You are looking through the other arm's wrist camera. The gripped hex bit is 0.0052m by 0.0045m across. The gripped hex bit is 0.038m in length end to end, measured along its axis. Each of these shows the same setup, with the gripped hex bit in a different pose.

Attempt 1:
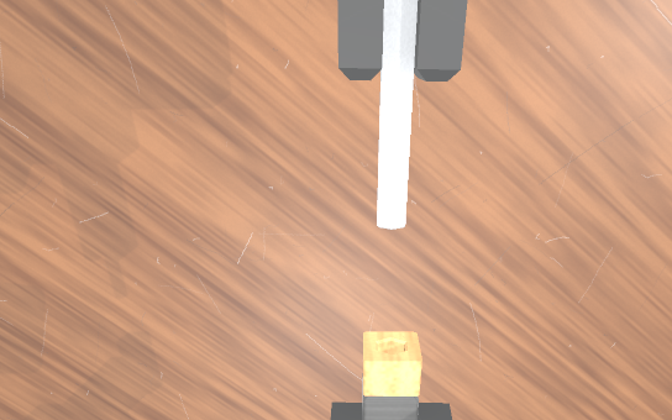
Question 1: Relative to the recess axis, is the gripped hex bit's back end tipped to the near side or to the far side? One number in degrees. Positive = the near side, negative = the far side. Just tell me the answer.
0.1
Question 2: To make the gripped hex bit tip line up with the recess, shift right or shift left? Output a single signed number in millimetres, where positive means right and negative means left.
0.9
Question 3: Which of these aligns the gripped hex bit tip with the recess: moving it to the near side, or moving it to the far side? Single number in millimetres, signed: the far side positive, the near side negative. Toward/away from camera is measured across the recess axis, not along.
-1.6
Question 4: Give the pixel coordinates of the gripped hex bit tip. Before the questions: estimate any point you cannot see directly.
x=390, y=225

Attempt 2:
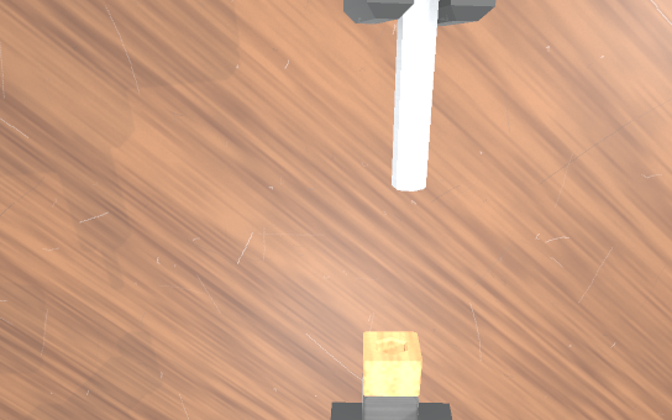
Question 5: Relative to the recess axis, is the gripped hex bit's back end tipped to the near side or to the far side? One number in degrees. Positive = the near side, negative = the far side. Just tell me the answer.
0.0
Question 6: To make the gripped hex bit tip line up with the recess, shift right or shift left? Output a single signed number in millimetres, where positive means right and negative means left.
-1.5
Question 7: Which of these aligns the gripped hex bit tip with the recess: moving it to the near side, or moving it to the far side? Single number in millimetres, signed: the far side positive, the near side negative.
1.8
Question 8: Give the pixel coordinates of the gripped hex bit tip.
x=408, y=188

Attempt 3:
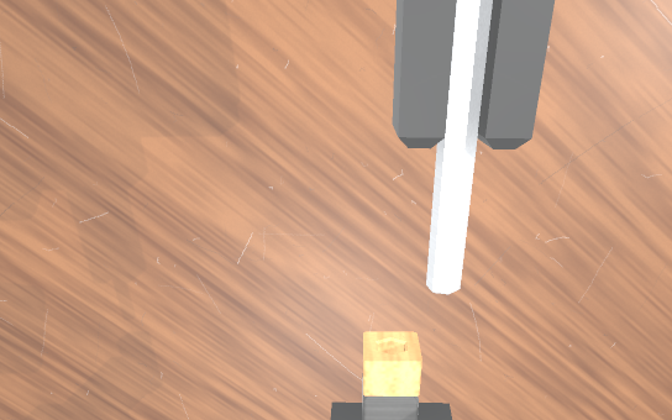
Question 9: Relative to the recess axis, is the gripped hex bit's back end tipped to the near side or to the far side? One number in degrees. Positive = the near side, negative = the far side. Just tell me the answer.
0.0
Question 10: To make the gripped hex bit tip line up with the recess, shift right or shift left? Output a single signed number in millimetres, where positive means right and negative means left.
-7.9
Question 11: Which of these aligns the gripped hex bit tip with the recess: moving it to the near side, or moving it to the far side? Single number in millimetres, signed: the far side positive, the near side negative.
6.8
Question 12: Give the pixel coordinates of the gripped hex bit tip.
x=442, y=288

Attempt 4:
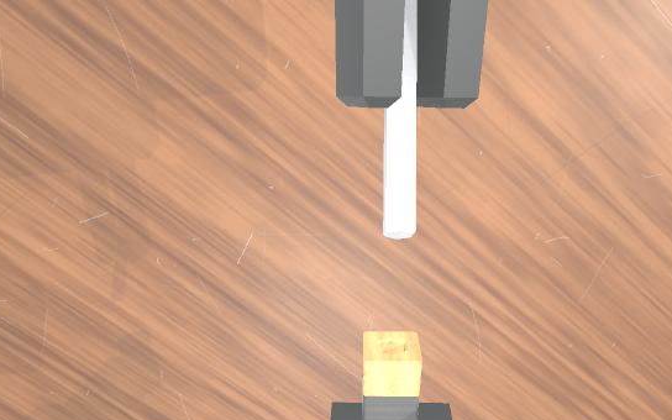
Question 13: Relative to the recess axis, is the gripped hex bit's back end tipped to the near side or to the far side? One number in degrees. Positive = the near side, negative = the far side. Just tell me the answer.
-32.8
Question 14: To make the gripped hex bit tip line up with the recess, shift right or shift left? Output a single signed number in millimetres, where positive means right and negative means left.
-0.5
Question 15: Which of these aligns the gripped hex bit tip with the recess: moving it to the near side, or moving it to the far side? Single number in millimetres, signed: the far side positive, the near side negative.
3.9
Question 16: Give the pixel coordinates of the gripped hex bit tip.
x=399, y=235
